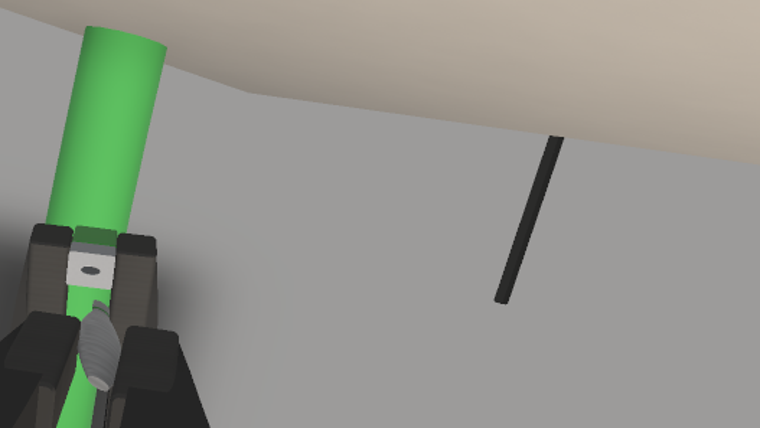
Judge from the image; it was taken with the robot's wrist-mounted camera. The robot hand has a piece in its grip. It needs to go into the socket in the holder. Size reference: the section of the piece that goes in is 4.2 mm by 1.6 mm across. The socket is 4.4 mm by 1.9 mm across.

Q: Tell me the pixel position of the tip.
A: (101, 305)
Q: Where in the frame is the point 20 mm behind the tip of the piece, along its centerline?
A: (100, 339)
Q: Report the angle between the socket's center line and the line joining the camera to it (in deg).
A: 18
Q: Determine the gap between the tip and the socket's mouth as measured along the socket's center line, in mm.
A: 17.8
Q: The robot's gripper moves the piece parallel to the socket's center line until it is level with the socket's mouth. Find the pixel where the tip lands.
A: (104, 279)
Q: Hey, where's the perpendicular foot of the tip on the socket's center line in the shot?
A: (86, 296)
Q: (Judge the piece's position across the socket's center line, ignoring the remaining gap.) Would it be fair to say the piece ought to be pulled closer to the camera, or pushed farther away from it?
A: pulled
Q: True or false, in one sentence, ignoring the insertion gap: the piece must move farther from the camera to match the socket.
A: False, it must not move farther from the camera.
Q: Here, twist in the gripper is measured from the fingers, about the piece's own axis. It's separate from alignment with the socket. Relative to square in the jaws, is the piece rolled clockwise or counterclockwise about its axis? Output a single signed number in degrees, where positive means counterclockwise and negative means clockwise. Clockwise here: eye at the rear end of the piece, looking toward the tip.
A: -28
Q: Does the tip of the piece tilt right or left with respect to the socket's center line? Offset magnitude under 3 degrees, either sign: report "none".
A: none
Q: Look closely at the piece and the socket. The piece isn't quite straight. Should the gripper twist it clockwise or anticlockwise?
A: anticlockwise
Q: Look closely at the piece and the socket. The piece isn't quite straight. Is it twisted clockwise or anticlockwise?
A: clockwise
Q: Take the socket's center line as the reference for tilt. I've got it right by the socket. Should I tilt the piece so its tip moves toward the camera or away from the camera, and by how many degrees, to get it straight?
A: Tip toward the camera, 2°
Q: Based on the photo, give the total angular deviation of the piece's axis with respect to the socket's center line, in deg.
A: 2
